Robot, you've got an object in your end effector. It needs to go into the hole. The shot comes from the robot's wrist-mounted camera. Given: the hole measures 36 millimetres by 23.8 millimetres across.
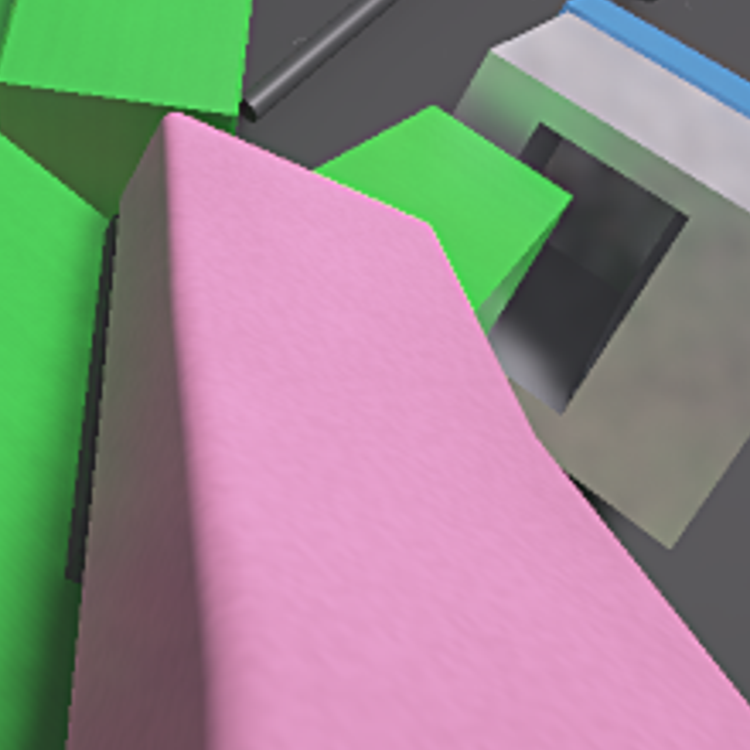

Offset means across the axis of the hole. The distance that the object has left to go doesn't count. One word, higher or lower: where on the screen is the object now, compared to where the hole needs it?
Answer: higher

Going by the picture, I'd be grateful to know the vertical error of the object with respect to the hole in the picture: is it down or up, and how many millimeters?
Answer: Up, 3.0 mm

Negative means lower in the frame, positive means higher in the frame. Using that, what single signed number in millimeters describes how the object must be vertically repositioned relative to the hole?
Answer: -3.0 mm

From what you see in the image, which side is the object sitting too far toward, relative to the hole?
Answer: The left

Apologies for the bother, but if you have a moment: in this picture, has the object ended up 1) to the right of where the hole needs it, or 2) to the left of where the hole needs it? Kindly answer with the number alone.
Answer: 2
